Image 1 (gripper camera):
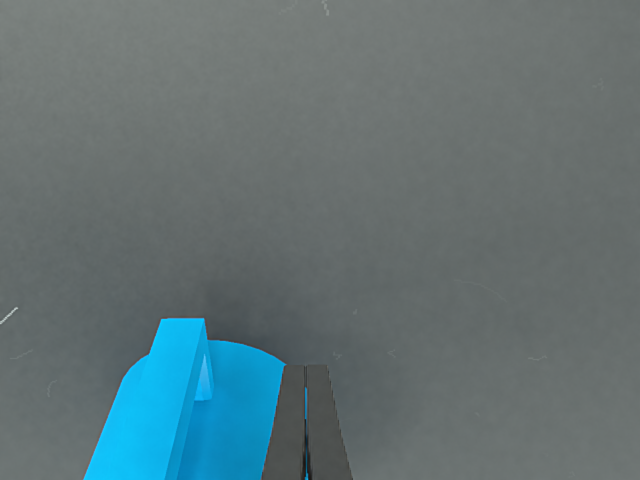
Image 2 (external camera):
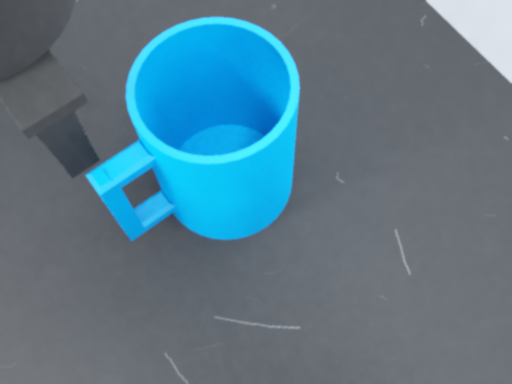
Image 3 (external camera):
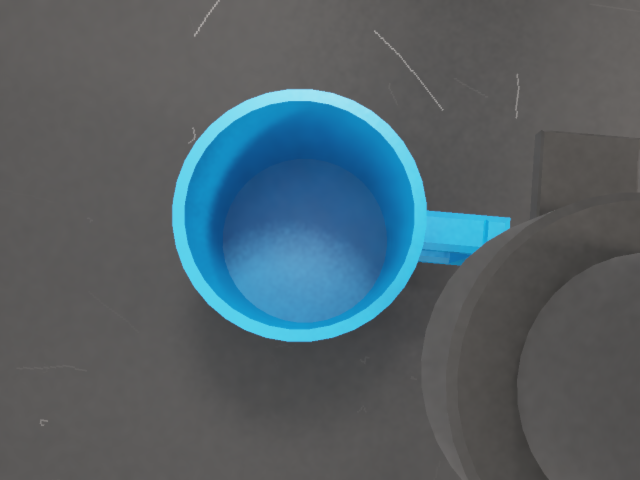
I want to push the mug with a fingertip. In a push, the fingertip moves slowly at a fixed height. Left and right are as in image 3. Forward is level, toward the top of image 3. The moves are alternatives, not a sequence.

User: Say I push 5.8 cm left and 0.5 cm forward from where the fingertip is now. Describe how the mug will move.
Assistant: It slides, and turns clockwise by about 30° (seen from above).

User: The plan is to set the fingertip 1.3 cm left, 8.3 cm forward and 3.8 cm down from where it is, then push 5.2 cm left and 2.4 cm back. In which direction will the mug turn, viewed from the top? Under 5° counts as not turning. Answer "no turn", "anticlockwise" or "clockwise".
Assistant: anticlockwise

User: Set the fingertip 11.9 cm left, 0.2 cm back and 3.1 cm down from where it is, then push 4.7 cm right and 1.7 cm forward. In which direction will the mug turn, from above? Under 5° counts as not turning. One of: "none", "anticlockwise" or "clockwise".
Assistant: anticlockwise
